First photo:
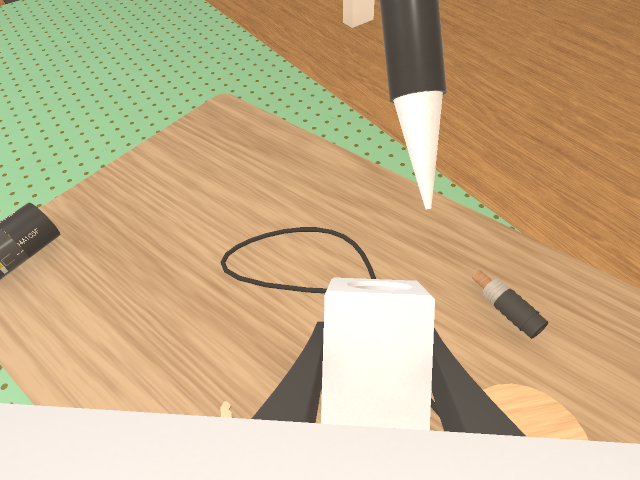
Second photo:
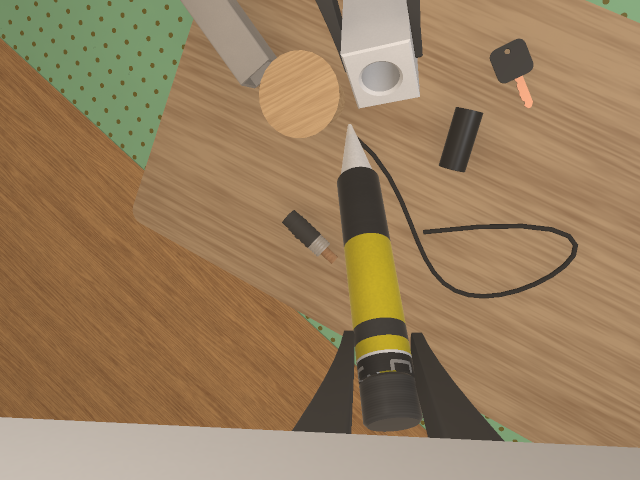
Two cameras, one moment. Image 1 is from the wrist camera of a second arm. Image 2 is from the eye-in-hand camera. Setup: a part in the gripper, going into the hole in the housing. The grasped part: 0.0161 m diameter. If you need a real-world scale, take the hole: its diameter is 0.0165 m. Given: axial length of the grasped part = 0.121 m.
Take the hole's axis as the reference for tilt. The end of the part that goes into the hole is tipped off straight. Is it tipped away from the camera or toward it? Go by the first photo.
away

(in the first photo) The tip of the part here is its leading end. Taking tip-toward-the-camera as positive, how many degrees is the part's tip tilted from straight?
-5 degrees

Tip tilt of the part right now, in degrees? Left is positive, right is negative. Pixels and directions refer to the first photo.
-8°

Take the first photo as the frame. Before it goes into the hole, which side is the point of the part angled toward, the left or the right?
It's angled toward the right.
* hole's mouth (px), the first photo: (379, 285)
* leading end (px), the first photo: (428, 208)
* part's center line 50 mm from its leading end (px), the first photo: (411, 32)
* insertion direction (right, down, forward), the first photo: [-0.03, 1.00, 0.04]
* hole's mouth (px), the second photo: (380, 79)
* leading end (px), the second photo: (349, 125)
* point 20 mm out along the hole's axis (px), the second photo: (381, 113)
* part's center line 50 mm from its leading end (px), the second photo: (363, 218)
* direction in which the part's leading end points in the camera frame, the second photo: [-0.06, -0.81, 0.59]
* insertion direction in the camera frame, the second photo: [0.05, -0.87, 0.49]
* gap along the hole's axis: 22.9 mm
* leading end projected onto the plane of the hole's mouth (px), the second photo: (350, 86)
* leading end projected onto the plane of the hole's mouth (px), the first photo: (425, 286)
